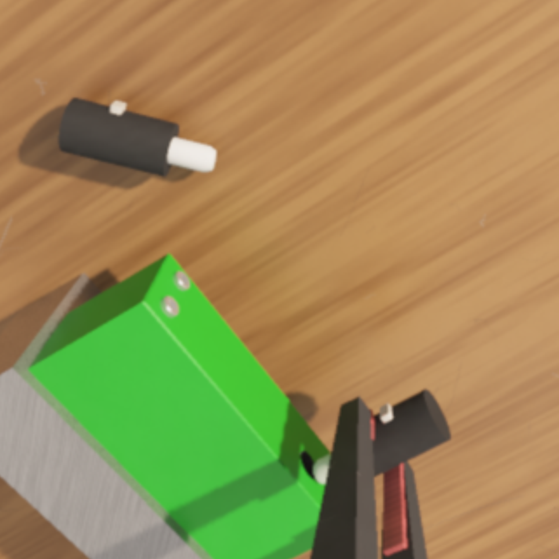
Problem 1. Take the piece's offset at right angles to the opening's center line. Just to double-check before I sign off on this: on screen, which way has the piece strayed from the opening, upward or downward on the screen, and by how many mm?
Downward, 2.9 mm
